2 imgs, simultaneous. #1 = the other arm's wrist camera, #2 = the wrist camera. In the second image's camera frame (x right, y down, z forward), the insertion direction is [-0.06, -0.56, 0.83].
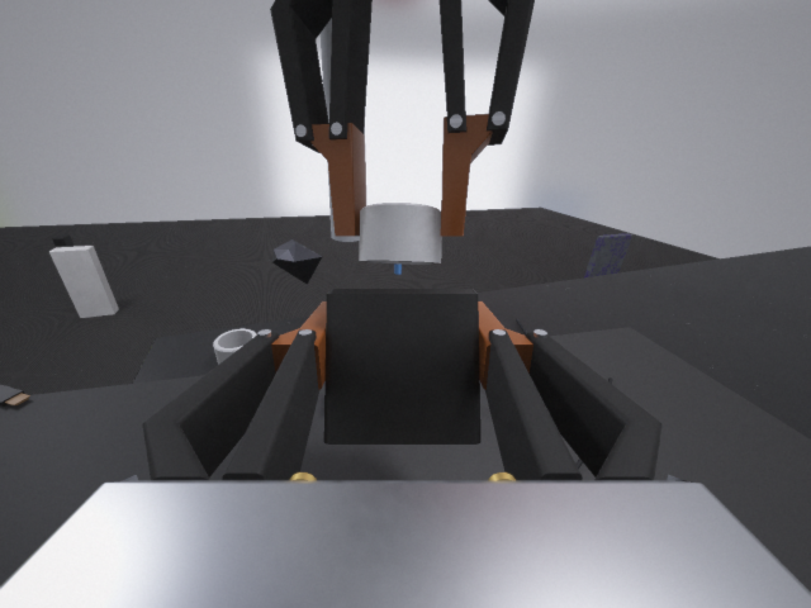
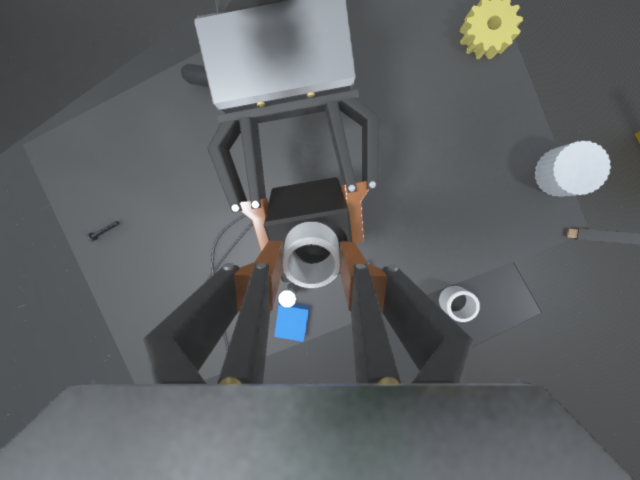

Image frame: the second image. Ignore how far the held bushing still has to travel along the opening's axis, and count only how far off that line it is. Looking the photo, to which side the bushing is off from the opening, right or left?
Left
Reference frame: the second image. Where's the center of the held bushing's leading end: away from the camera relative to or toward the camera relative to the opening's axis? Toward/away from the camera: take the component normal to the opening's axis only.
toward
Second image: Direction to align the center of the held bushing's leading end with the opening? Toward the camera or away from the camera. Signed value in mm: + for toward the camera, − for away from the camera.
-9.5
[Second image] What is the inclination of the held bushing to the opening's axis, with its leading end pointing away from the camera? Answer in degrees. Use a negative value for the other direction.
+7.5
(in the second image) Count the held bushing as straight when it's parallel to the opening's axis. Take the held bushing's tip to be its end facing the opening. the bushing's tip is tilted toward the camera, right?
no
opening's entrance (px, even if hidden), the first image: [388, 293]
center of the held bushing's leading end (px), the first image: [400, 262]
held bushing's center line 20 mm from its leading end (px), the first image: [401, 217]
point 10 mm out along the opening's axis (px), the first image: [388, 272]
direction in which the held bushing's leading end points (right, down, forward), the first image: [-0.03, 1.00, 0.06]
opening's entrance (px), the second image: [320, 244]
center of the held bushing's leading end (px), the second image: [311, 246]
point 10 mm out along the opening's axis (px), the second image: [321, 253]
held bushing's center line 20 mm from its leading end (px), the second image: [311, 262]
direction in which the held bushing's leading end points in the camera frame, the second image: [-0.01, -0.45, 0.89]
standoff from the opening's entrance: 13.0 mm
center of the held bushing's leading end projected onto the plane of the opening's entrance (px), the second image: [310, 235]
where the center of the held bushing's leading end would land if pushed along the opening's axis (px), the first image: [400, 291]
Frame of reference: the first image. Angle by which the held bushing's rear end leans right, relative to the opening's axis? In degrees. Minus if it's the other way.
+1.4
